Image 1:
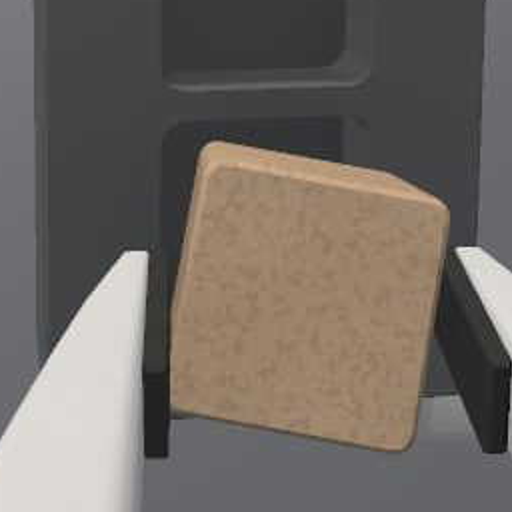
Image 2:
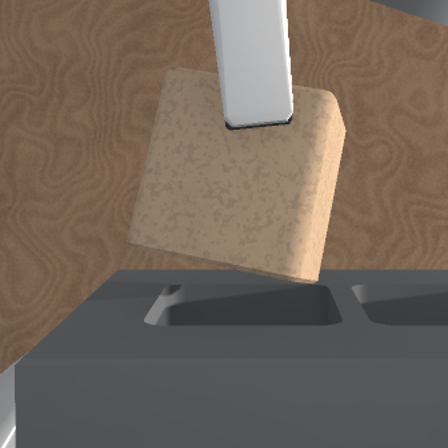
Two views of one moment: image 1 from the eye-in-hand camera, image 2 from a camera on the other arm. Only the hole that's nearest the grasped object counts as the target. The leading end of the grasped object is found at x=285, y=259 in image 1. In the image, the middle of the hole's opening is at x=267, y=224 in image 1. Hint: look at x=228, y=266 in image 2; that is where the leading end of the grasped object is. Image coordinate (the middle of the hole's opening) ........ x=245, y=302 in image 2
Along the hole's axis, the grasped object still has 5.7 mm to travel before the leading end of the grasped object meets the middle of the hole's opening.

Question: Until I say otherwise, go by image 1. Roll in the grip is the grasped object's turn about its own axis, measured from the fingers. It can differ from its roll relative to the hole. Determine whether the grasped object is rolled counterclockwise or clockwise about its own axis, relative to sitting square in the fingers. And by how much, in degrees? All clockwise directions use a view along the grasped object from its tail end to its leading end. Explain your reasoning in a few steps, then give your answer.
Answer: Across its leading end, its midline runs from x=188, y=241 to x=381, y=277
Square in the fingers, that would run from x=187, y=260 to x=382, y=258
So it's rolled about 11° clockwise
So: Clockwise, 11 degrees

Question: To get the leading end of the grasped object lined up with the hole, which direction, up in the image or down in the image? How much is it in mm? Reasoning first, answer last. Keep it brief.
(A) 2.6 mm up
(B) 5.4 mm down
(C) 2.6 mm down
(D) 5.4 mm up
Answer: Leading end at x=285, y=259, hole at x=267, y=224
Gap along the axis ≈ 5.7 mm
Pushed straight in, it lands at x=273, y=243
Its miss has a component of 19.5 px down in the image
Scale that way ≈ 7.43 px/mm
Offset = 19.5 / 7.43 = 2.6 mm
So: A

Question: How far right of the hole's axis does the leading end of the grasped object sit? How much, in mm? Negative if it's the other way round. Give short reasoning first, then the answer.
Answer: Leading end at x=285, y=259, hole at x=267, y=224
Gap along the axis ≈ 5.7 mm
Pushed straight in, it lands at x=273, y=243
Its miss has a component of 6.5 px right
Scale that way ≈ 7.45 px/mm
Offset = 6.5 / 7.45 = 0.9 mm
So: 0.9

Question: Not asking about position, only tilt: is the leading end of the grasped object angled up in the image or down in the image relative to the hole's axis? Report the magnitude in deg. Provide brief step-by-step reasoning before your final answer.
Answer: Leading end at x=285, y=259
20 mm back along its center line: x=301, y=292
If it were straight, that would be at x=333, y=328
The difference has a component of 35.8 px up in the image
At about 8.93 px/mm, that's 35.8 / 8.93 = 4.0 mm
Its tail end leans asin(4.0 / 20) = 12° that way, so its leading end points down in the image
So: Down, 12 degrees

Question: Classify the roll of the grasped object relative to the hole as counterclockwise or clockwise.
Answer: Clockwise

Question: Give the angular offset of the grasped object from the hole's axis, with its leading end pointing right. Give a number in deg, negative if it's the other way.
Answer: 10

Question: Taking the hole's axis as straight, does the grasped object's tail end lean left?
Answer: Yes
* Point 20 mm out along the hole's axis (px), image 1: x=310, y=284
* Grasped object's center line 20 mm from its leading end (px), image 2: x=254, y=142
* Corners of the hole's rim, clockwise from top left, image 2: x=166, y=284, x=327, y=284, x=345, y=325, x=139, y=325
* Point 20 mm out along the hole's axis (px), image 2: x=245, y=174
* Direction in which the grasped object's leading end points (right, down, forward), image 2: [-0.20, 0.97, -0.15]
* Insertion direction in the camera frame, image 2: [0.00, 1.00, 0.02]
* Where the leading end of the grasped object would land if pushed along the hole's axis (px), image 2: x=228, y=303

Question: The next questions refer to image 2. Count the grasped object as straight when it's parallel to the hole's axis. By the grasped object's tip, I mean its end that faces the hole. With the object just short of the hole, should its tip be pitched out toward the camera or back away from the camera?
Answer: Back away from the camera

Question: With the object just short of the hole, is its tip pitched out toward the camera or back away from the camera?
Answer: Out toward the camera
